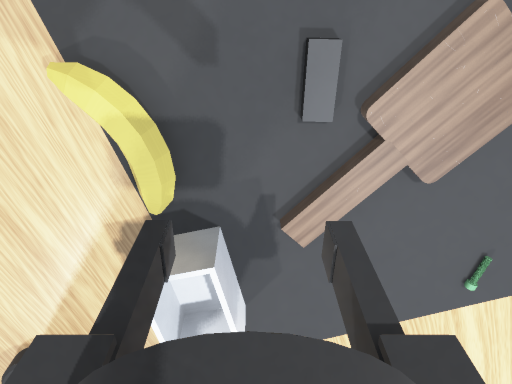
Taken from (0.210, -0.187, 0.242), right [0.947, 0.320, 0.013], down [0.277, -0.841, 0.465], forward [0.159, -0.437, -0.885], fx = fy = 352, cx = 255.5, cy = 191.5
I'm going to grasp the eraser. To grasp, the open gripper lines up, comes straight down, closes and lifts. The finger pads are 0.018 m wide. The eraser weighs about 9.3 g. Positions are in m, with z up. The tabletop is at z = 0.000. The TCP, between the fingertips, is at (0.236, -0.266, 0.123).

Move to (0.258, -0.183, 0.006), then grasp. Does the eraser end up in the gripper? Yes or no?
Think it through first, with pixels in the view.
Open fingertips: (277, 27) and (376, 29)
Their height above the table: 0.006 m
Way in: clear.
The fingers overlap it by 0.006 m from their tips.
Width at the pads: 0.019 m
Once gripped, the pads press on it head-on.
Weight: about 9.3 g
Center of mass: (319, 81), 0.025 m horizontally from the middle of where it's gripped
The pads can hold that.
Answer: Yes
